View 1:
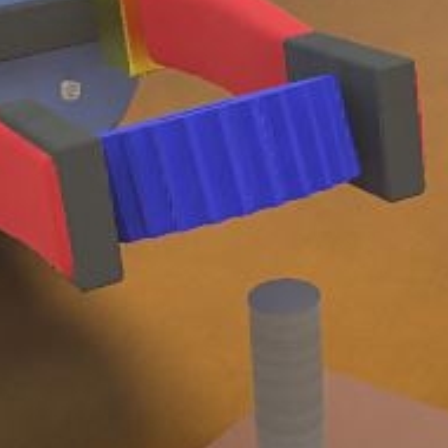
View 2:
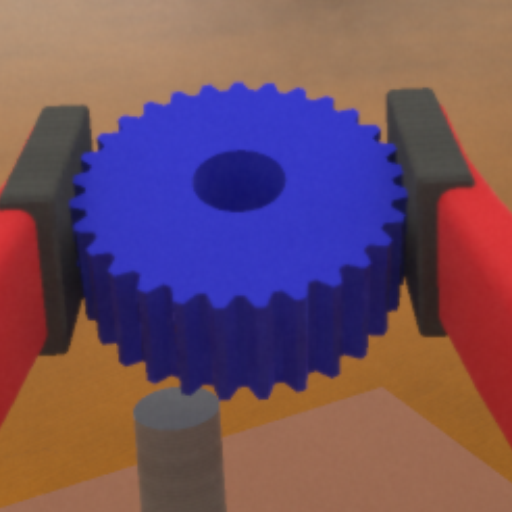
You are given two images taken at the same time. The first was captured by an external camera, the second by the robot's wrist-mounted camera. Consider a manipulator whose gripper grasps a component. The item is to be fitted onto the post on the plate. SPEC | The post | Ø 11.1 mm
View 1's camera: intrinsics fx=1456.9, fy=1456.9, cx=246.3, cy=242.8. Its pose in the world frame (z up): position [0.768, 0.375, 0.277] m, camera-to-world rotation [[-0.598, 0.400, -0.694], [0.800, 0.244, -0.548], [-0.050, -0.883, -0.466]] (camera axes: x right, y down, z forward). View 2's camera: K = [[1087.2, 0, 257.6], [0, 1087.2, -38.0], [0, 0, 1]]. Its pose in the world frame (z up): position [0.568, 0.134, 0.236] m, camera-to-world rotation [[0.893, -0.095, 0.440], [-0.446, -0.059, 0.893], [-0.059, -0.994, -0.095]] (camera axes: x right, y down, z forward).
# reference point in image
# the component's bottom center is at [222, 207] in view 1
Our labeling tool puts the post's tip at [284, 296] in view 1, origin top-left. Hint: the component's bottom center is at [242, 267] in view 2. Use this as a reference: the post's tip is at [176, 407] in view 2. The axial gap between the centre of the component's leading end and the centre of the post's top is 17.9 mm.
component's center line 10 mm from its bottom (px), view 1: [204, 139]
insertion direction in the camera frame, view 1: [0.05, 0.88, 0.47]
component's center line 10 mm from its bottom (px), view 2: [240, 207]
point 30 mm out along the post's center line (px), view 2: [160, 180]
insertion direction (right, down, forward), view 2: [0.06, 0.99, 0.10]
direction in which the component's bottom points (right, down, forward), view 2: [0.02, 0.87, 0.49]
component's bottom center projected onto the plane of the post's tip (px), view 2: [250, 400]
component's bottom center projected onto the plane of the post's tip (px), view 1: [229, 315]
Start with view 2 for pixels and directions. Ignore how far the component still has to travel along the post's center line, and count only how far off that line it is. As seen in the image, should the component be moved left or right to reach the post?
Left
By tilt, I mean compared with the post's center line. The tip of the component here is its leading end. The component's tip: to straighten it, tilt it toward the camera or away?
Toward, by 24°.
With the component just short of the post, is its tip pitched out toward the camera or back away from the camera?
Back away from the camera
